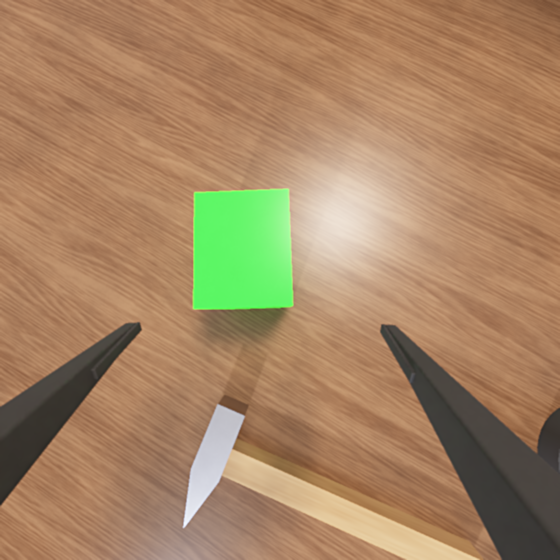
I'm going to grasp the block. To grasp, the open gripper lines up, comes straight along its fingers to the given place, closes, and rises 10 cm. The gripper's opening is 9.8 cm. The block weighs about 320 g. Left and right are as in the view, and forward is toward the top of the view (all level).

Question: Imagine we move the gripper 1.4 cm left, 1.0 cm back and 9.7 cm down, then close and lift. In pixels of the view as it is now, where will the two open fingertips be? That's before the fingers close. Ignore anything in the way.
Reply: (192, 330) and (316, 332)

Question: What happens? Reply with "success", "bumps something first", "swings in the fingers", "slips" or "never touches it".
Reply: never touches it

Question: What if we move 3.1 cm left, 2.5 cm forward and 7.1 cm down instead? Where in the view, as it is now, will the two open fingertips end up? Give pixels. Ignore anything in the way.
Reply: (155, 282) and (295, 283)

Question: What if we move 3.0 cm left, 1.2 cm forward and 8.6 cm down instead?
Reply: (166, 302) and (295, 303)

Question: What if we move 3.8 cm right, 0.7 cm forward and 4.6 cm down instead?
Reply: (248, 308) and (414, 309)

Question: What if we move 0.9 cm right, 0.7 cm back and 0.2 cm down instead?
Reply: (166, 342) and (402, 345)
